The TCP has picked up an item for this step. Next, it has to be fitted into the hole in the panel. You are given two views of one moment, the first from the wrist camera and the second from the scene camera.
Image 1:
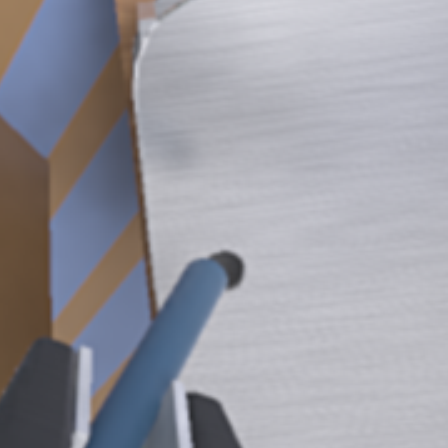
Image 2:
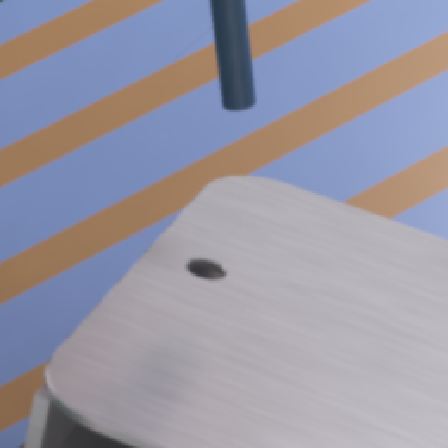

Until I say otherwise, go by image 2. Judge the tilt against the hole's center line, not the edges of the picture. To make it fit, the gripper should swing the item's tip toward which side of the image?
Left
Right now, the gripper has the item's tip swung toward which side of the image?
Right
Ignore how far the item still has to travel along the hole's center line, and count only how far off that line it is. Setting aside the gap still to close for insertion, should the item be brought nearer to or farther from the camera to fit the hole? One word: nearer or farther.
nearer
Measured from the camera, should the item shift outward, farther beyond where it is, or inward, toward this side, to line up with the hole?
Inward
